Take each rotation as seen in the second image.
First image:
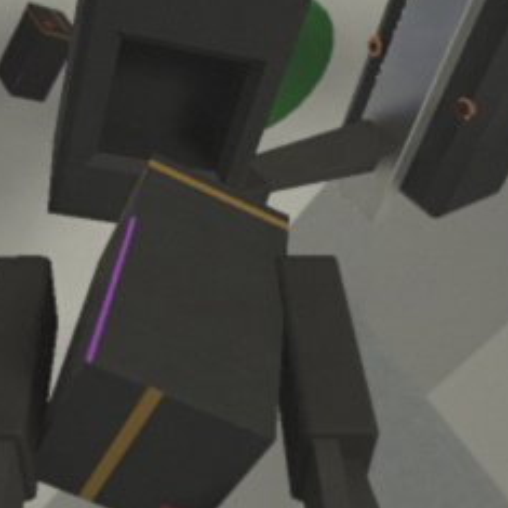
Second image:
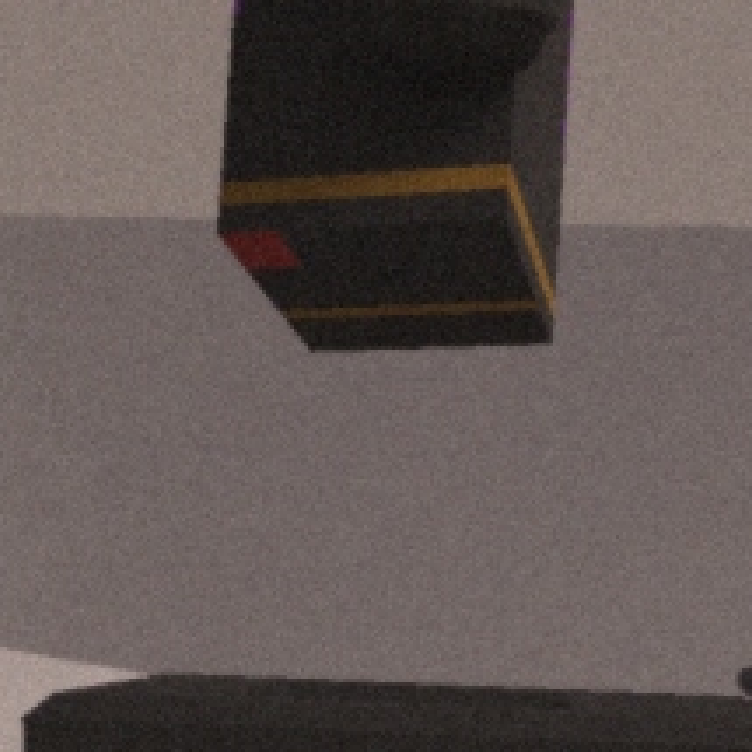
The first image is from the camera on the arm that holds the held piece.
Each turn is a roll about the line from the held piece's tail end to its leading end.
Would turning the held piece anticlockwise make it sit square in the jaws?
No
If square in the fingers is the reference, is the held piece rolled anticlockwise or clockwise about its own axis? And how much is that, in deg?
Anticlockwise, 24°
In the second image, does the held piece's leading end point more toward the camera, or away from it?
Toward
